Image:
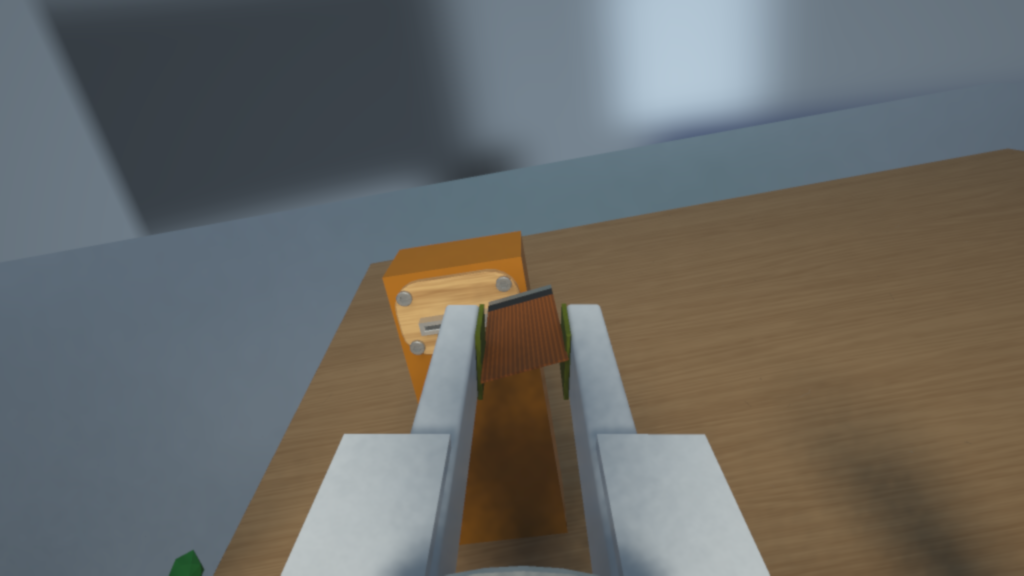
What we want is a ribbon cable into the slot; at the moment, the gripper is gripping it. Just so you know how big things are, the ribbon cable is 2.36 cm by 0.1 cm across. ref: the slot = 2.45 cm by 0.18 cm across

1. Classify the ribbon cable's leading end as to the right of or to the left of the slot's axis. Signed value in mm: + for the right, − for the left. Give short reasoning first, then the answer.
Leading end at (519, 294), slot at (454, 324)
Gap along the axis ≈ 11.0 mm
Pushed straight in, it lands at (519, 282)
Its miss has a component of 59.3 px to the right
Scale that way ≈ 2.56 px/mm
Offset = 59.3 / 2.56 = 23.2 mm
Answer: 23.2
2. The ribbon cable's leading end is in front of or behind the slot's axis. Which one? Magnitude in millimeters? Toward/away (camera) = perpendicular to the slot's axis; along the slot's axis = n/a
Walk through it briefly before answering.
Leading end at (519, 294), slot at (454, 324)
Gap along the axis ≈ 11.0 mm
Pushed straight in, it lands at (519, 282)
Its miss has a component of 50.0 px toward the viewer
Scale that way ≈ 2.3 px/mm
Offset = 50.0 / 2.3 = 21.7 mm
Answer: in front, 21.7 mm
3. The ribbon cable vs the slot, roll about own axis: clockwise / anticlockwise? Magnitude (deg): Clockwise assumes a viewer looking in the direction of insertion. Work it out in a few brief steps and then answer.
Across its leading end, its midline runs from (489, 303) to (550, 285)
Matched to the slot, that would run from (488, 299) to (551, 289)
So it's rolled about 7° anticlockwise
Answer: anticlockwise, 7°
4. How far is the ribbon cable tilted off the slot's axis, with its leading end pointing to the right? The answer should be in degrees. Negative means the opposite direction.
0
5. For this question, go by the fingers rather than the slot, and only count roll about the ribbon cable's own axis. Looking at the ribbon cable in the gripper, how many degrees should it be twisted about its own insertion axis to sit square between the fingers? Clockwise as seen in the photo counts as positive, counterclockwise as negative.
16°
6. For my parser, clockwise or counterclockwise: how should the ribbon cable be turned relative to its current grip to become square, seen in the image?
clockwise
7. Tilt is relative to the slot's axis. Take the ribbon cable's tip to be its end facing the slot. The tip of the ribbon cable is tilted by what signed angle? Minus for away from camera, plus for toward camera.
-5°
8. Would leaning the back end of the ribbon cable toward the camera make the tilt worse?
Yes
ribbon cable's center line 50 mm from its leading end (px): (523, 354)
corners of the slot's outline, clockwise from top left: (424, 327), (484, 318), (485, 322), (425, 331)
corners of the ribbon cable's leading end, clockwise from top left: (488, 301), (550, 284), (551, 286), (489, 304)
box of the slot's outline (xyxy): [424, 318, 485, 331]
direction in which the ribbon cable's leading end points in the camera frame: [-0.01, -0.32, 0.95]
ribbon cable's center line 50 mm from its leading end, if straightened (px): (520, 368)
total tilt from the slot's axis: 5°
